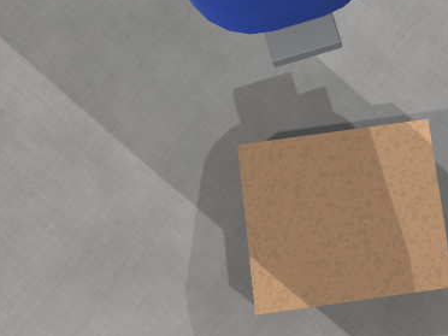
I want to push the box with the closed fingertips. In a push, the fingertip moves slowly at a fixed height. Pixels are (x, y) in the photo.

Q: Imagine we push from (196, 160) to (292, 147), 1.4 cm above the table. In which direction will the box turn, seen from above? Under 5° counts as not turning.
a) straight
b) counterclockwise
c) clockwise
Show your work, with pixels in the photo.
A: In the photo, it goes mostly right.
The center of mass is at (345, 217).
The push's line passes above the center of mass.
Pushing right, above the center of mass, turns it clockwise.
Answer: c
